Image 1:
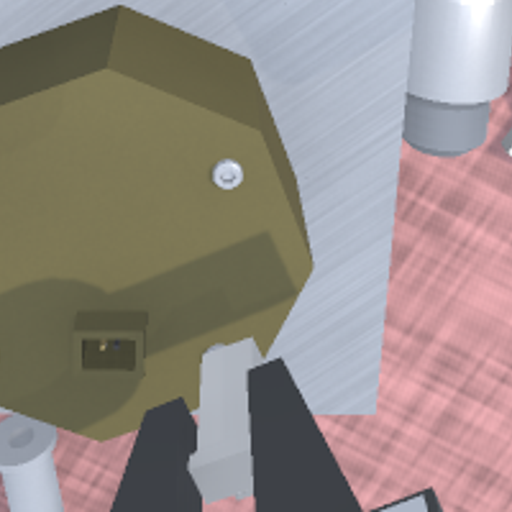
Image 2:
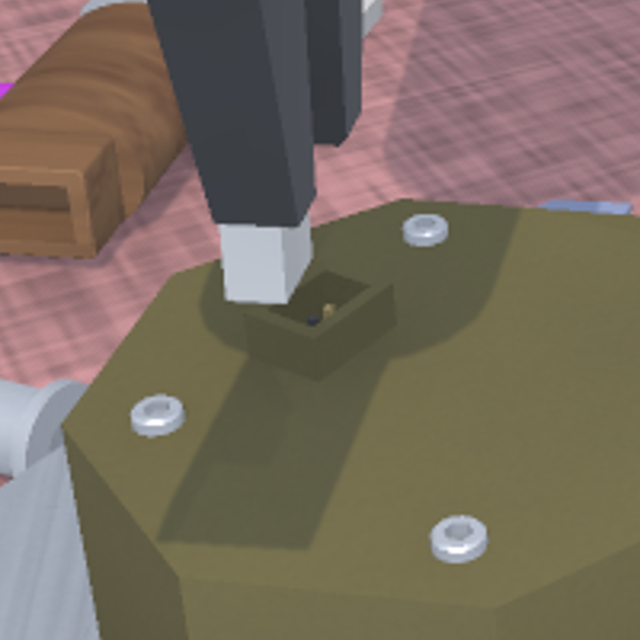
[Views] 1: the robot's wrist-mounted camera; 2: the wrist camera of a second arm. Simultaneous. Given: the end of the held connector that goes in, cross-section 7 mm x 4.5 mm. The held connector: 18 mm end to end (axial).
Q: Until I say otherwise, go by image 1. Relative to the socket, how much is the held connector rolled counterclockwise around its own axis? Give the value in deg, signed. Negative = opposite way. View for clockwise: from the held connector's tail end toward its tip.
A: 26
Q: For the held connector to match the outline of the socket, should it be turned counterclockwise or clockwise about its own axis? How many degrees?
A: 26° clockwise
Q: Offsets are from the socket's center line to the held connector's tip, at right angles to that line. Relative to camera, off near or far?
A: Near
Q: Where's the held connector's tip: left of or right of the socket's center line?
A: right
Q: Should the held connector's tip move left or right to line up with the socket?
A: left
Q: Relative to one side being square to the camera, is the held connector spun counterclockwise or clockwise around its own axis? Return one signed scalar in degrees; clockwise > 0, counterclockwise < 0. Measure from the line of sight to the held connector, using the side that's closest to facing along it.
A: -24
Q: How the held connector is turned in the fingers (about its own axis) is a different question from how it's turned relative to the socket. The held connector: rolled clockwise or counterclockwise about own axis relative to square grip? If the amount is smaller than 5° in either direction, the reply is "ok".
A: ok
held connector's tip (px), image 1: [233, 358]
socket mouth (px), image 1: [108, 355]
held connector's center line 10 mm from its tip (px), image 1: [233, 419]
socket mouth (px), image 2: [319, 297]
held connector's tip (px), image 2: [270, 281]
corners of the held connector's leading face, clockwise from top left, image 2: [254, 257], [312, 261], [286, 307], [226, 303]
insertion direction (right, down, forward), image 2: [0.01, 0.89, 0.46]
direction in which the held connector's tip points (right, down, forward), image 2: [-0.02, 0.91, 0.42]
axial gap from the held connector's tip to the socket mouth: 14 mm
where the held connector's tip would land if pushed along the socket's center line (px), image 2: [289, 440]
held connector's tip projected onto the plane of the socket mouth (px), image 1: [229, 285]
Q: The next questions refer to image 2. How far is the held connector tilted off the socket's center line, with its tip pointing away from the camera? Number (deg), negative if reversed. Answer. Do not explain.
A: -2
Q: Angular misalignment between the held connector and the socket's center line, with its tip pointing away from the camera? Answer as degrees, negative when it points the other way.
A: -2
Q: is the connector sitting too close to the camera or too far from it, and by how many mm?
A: too close to the camera, 21 mm
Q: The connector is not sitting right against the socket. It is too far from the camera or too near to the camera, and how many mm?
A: Too near to the camera, by 21 mm.
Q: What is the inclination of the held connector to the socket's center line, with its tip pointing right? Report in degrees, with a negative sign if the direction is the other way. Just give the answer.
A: -2
